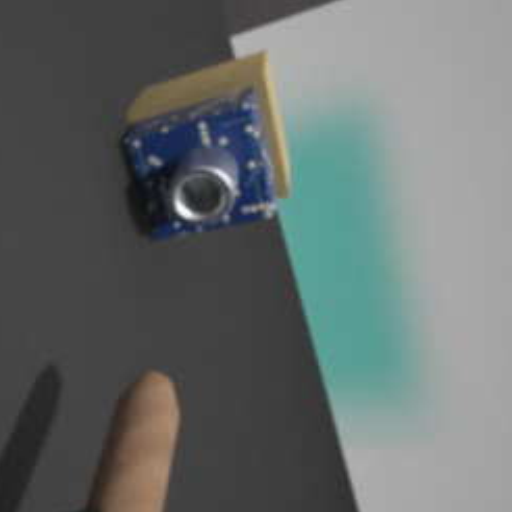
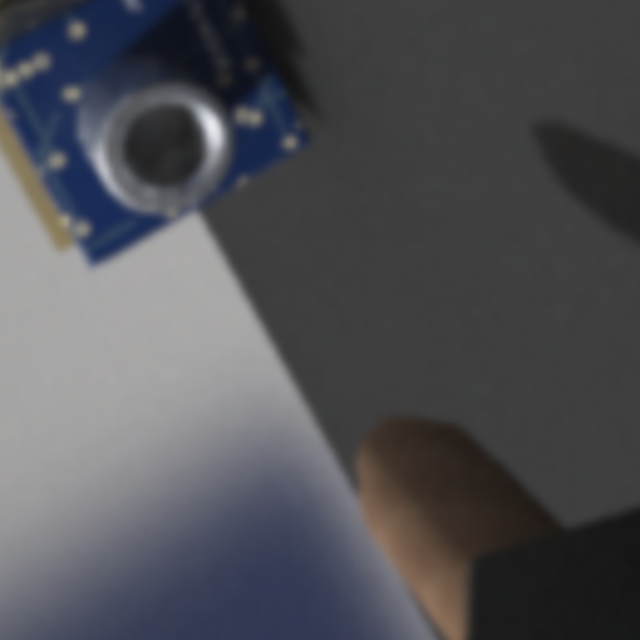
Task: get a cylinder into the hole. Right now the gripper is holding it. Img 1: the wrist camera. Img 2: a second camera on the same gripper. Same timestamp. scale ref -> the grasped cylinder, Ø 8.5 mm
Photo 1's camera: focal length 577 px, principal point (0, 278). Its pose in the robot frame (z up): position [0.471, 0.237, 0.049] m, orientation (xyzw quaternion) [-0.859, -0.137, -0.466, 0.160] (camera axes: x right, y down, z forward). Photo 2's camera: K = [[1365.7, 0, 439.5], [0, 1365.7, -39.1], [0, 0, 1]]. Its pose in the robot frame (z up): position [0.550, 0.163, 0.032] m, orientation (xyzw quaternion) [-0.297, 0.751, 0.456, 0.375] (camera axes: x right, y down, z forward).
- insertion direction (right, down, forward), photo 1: [0.38, -0.51, 0.77]

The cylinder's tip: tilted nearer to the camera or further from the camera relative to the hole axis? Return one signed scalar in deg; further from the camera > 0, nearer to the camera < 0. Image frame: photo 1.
-3.2

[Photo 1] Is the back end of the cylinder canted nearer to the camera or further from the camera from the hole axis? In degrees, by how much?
further, 3.2 degrees
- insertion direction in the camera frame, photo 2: [-0.40, -0.13, 0.90]
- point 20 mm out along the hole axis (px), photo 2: (213, 199)
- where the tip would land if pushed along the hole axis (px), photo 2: (159, 164)
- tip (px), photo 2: (395, 454)
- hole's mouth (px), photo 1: (199, 197)

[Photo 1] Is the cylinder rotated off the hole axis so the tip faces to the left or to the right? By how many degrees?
left, 1.0 degrees

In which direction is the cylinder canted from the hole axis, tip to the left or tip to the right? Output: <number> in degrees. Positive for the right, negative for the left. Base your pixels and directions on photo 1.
-1.0
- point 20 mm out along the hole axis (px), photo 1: (189, 234)
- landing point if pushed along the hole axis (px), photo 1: (205, 191)
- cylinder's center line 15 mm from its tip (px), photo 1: (133, 468)
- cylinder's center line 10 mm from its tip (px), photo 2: (456, 523)
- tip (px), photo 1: (153, 385)
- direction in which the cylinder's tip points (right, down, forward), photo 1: [0.37, -0.56, 0.74]

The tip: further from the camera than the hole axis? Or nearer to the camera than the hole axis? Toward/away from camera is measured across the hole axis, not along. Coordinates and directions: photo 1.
nearer

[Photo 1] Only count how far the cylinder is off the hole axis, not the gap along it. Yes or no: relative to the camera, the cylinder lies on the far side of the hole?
No
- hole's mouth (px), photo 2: (168, 147)
